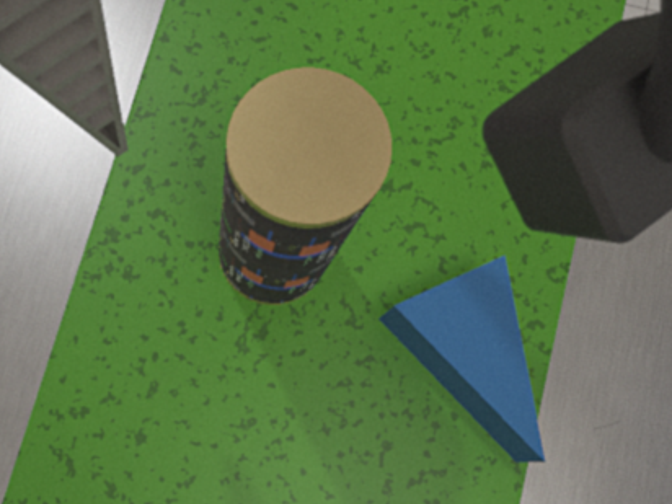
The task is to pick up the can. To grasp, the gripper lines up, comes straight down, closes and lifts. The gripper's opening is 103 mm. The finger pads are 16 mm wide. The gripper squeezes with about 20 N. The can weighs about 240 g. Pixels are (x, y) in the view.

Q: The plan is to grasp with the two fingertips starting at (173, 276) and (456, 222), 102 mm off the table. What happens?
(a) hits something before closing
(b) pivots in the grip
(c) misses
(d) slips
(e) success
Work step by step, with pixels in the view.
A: Way in: clear.
The fingers overlap it by 32 mm from their tips.
They meet a corner or a slope.
That's too steep for friction to hold.
Answer: d
